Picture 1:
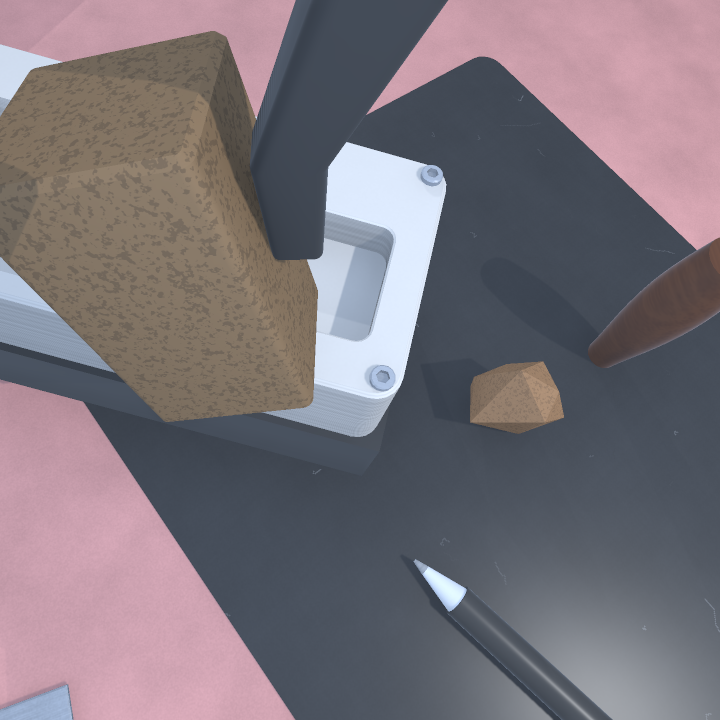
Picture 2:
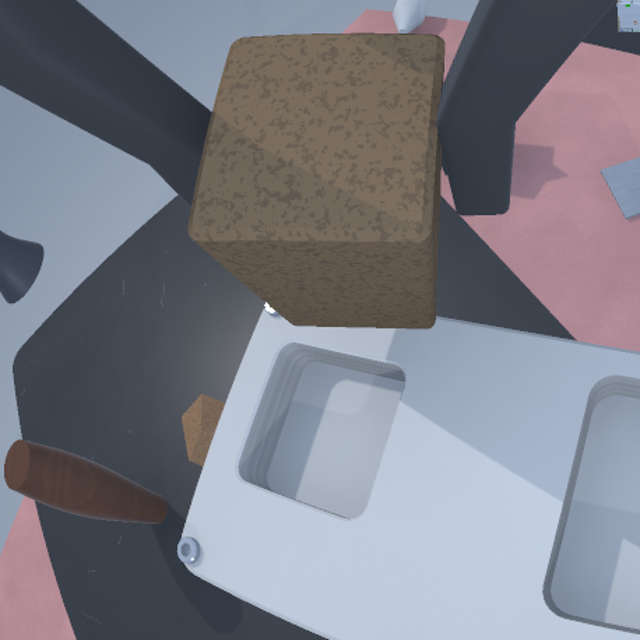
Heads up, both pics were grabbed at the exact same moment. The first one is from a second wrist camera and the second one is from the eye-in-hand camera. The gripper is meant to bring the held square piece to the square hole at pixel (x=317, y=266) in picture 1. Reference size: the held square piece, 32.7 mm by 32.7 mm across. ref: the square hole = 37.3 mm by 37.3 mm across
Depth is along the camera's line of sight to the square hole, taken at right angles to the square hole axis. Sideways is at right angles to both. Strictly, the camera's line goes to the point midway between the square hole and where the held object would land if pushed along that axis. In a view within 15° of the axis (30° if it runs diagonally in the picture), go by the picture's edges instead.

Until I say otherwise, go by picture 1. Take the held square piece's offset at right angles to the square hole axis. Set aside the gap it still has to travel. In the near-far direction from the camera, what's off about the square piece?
It's too near the camera.

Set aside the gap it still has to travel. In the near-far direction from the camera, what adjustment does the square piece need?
Move it farther from the camera.

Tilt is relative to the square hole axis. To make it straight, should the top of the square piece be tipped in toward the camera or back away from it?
It should be tipped 15 degrees in toward the camera.

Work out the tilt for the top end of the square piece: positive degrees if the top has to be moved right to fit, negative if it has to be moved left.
+16°

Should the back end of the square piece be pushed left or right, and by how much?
Right, 16°

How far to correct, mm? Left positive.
-18.0 mm

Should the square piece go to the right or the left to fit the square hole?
It should go to the right.

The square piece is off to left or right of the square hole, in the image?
Left

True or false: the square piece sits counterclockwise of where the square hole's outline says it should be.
True.
